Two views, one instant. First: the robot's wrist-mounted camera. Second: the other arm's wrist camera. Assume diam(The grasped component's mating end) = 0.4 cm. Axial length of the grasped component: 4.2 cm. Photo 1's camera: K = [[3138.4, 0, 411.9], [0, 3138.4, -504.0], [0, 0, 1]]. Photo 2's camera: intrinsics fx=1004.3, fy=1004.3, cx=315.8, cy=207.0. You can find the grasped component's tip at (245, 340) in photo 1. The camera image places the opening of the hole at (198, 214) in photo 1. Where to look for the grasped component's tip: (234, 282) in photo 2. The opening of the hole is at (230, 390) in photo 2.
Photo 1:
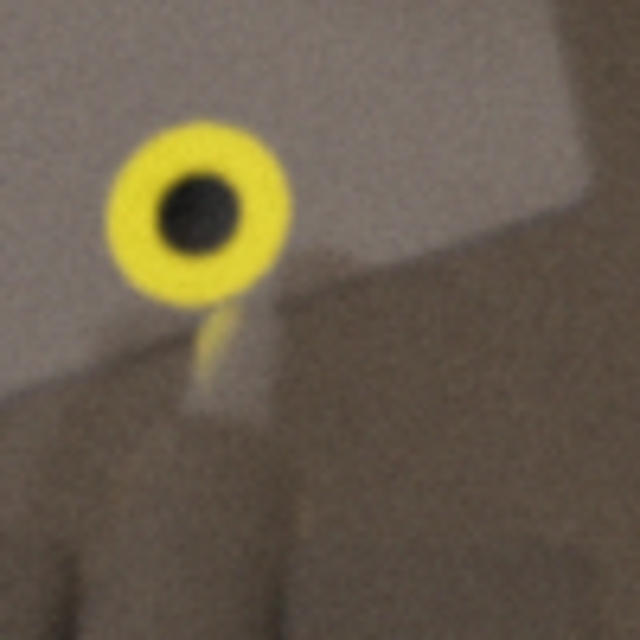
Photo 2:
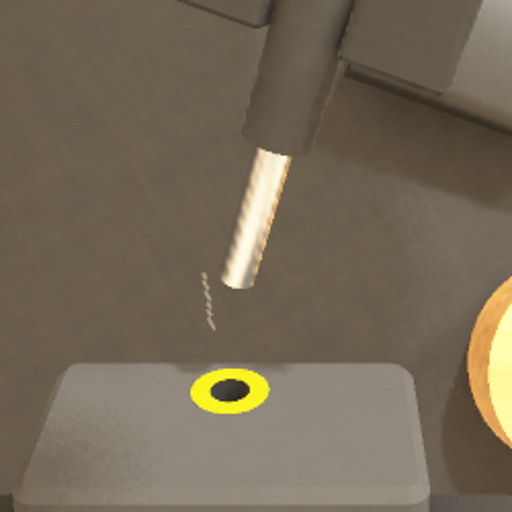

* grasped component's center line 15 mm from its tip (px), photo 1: (218, 475)
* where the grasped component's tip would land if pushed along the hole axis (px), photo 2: (238, 383)
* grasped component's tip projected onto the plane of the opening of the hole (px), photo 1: (187, 247)
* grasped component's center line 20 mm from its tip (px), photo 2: (282, 120)

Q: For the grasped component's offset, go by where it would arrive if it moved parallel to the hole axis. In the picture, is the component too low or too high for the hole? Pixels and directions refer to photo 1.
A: It's too low in the picture.

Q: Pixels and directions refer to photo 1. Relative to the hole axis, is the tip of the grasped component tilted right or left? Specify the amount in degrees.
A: 16.4 degrees right

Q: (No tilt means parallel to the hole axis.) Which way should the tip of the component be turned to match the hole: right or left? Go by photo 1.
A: Left
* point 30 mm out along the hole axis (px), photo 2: (219, 143)
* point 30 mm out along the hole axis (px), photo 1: (347, 446)

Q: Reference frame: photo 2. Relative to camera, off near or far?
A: Far
